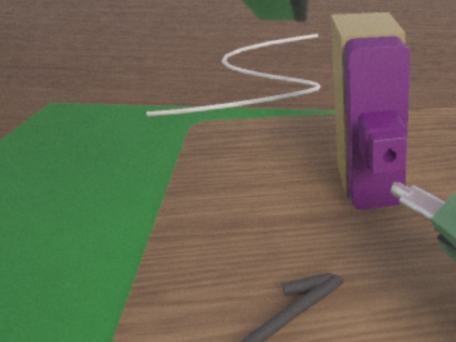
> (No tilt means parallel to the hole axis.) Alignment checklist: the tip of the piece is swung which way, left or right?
left

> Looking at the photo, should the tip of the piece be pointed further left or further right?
It should be pointed further right.

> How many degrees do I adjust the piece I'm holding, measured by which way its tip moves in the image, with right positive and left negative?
30°

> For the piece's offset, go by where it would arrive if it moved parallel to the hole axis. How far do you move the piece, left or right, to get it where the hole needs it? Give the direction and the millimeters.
3.7 mm right

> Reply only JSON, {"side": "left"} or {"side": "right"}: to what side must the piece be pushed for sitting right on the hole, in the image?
{"side": "right"}

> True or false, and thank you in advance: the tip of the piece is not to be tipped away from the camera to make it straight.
False

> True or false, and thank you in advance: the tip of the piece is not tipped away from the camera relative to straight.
True

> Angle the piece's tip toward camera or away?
away

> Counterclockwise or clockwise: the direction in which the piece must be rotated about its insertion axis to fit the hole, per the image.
clockwise

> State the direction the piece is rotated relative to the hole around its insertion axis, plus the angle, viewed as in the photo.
counterclockwise, 22°

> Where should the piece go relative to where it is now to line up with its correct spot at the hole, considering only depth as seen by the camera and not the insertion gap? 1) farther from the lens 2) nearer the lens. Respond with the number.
1
